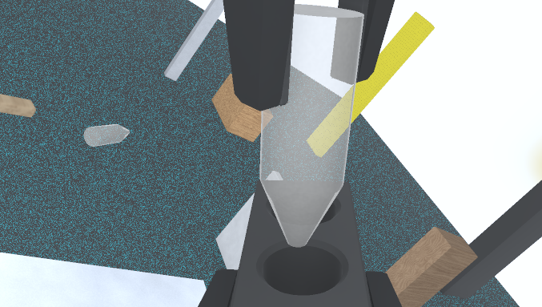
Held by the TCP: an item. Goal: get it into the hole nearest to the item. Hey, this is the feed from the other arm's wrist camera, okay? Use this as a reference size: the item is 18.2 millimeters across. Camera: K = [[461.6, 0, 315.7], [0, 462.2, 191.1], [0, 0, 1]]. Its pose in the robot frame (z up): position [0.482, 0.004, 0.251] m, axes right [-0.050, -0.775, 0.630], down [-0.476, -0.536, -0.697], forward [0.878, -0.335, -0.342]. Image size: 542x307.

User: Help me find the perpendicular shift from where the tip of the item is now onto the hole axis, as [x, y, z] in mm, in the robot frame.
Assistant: [-1.6, -1.1, 0.8]
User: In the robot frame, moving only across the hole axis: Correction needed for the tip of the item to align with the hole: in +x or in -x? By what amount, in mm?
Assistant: -x, 1.6 mm
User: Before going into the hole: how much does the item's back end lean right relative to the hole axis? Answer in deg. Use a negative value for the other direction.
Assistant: 3
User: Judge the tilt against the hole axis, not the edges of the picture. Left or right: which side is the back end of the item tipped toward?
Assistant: Right
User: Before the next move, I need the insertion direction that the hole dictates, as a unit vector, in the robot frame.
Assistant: [0.00, -0.61, -0.79]
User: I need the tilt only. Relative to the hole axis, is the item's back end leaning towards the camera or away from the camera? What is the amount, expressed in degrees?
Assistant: Away, 1°
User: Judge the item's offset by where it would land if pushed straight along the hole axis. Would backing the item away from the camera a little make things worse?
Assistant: Yes
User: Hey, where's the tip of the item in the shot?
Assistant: [297, 241]
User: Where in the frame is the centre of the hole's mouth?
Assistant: [302, 264]
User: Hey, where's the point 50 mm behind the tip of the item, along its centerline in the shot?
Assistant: [314, 13]
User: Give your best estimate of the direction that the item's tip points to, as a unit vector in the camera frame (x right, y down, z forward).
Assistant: [-0.08, 0.89, 0.46]
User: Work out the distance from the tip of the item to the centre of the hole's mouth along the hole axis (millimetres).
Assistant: 5.3 mm
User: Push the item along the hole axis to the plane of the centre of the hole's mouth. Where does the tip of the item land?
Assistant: [296, 260]
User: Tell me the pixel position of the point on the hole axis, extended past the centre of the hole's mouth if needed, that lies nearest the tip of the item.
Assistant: [303, 245]
